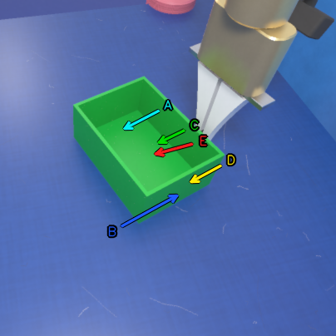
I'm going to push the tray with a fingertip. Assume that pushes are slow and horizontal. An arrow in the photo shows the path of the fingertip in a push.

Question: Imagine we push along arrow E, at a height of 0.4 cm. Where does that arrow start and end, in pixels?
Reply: From [191, 144] to [156, 153]

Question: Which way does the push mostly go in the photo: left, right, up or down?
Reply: left

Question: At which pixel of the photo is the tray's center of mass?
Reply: [140, 148]

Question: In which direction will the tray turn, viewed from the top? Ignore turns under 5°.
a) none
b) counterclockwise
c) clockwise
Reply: a
